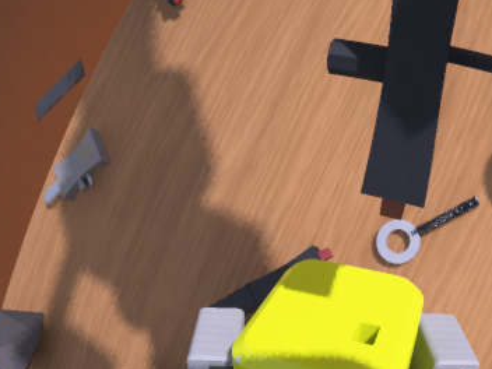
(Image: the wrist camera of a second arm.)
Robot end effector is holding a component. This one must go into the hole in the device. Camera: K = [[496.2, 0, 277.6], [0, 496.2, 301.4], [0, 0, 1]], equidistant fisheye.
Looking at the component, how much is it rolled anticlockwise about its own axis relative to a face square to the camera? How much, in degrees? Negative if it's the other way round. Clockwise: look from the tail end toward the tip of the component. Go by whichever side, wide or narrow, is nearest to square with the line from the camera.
-3

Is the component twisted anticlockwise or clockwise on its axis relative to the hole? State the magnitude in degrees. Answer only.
Anticlockwise, 3°

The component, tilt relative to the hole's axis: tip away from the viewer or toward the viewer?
Away
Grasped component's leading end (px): x=392, y=209
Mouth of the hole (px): x=366, y=333
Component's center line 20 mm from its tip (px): x=419, y=56
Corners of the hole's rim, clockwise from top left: x=359, y=321, x=380, y=326, x=373, y=345, x=350, y=340
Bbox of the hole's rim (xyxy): [350, 321, 380, 345]
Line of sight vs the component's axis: 56°
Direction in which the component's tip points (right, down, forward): [-0.02, 0.69, 0.72]

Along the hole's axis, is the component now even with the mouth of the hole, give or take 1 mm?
No
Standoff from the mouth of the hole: 20.3 mm
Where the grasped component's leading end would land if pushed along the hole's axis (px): x=375, y=335
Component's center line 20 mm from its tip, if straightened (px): x=407, y=49
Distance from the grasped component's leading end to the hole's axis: 1.5 mm
